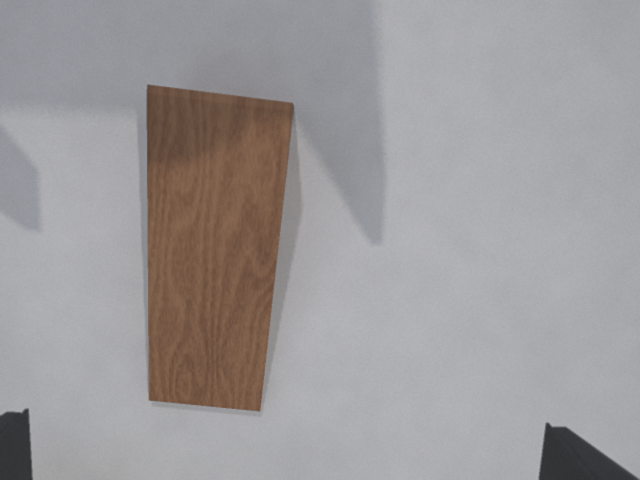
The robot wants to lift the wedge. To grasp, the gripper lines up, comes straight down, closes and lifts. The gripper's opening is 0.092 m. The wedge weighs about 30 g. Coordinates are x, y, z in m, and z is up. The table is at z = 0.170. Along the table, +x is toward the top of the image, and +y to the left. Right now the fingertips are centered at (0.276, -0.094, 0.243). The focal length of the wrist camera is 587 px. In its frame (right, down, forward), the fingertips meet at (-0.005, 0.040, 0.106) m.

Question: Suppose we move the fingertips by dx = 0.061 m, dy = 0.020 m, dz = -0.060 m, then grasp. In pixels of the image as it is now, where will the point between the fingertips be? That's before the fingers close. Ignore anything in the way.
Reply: (214, 120)

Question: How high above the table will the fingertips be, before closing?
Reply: 0.014 m

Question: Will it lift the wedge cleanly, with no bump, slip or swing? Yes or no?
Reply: Yes

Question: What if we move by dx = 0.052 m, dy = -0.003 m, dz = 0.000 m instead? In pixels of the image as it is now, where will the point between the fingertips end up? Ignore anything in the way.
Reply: (306, 171)

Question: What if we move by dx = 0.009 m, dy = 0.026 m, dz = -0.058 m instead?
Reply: (197, 314)
